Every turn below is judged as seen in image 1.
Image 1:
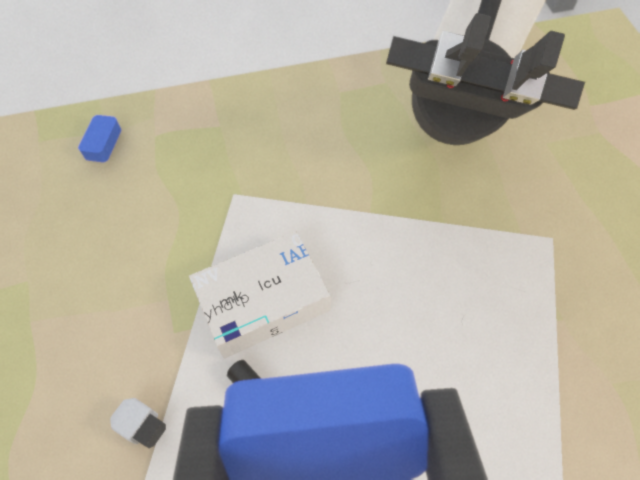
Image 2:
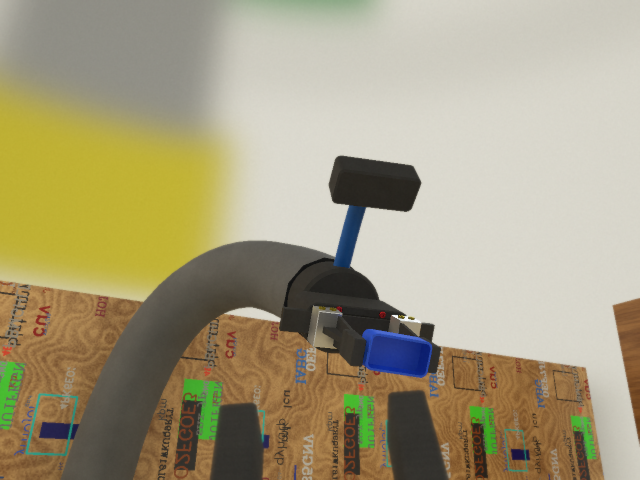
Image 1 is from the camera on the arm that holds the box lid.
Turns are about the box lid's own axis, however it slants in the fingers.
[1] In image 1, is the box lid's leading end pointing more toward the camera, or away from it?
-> Away
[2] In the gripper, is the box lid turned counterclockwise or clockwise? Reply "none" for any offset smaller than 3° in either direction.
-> Counterclockwise
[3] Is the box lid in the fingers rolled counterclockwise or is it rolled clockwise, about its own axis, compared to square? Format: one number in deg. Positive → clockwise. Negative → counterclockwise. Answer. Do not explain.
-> -4
